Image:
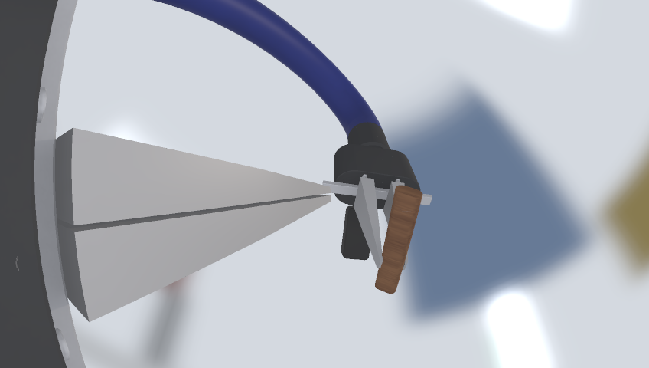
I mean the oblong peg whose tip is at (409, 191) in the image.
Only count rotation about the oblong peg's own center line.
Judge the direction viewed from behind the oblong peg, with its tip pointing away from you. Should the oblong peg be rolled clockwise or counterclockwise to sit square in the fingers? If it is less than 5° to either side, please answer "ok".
Clockwise
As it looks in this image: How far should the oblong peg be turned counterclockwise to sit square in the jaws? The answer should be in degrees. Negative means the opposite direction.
28
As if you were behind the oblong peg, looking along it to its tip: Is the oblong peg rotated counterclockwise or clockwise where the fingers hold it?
Counterclockwise
